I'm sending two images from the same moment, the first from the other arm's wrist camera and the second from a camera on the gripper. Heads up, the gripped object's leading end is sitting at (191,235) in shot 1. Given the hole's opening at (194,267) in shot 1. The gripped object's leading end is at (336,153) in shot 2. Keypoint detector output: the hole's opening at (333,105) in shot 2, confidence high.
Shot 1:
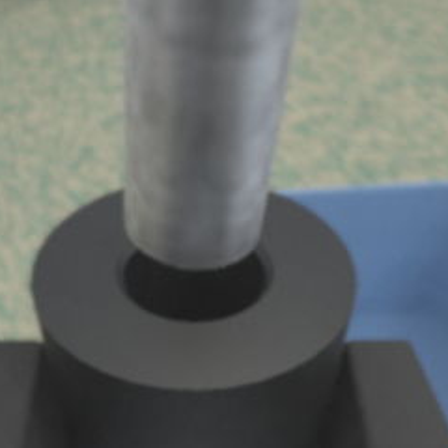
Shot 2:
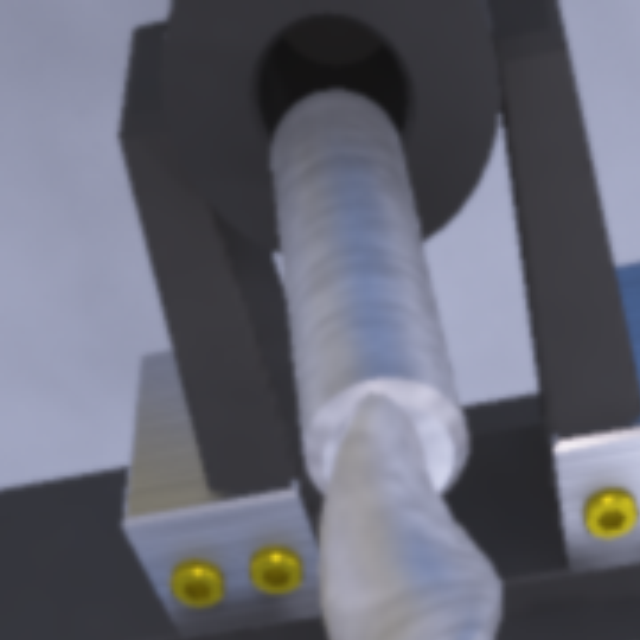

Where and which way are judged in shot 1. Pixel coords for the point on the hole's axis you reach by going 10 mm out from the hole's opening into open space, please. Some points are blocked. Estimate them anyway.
(194,132)
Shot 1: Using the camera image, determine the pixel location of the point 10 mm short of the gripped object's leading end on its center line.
(205,79)
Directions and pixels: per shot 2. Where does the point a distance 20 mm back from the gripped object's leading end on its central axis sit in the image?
(365,322)
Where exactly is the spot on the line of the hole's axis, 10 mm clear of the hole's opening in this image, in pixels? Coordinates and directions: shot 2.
(333,180)
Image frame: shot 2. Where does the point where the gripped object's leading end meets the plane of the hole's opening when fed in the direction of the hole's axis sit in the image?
(335,126)
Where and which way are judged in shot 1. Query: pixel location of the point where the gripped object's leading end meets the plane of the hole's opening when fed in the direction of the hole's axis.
(192,280)
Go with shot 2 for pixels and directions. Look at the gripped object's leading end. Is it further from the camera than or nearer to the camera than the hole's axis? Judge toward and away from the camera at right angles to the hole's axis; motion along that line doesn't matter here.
further
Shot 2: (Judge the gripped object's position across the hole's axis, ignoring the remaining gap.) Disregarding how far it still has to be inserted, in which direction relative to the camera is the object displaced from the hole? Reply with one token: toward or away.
away
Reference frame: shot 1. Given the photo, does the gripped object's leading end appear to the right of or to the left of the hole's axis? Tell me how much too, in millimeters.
0.2 mm left
